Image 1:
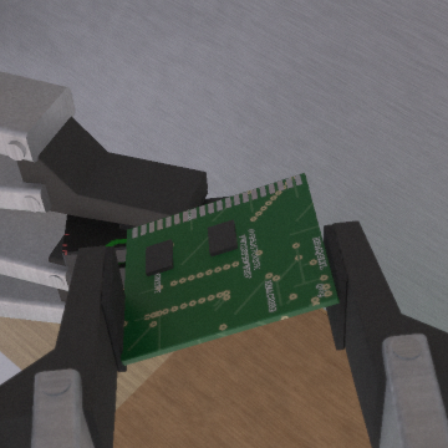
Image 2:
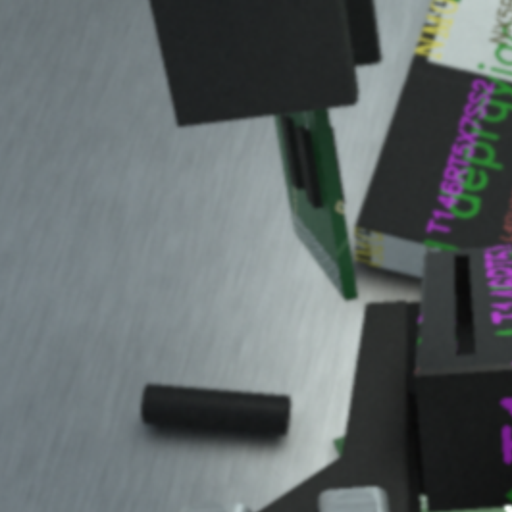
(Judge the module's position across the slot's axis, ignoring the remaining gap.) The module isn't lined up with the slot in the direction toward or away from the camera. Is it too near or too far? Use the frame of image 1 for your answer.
Too near

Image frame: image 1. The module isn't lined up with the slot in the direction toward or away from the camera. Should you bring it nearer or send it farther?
Farther

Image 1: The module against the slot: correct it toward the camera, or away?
away

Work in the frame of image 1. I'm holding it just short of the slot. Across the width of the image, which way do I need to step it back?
To the left.

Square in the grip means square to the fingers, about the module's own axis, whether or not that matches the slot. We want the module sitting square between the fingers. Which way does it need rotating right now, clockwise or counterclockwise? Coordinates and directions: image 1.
It needs rotating clockwise, by 15°.

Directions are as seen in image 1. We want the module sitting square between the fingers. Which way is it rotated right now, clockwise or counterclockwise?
Right now it's rotated counterclockwise, by 15°.

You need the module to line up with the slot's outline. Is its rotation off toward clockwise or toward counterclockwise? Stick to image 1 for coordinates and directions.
It's off toward counterclockwise.

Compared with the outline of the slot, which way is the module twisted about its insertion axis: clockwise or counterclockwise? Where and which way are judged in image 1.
It's twisted counterclockwise.

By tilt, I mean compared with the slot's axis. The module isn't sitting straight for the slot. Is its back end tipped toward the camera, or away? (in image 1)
Toward
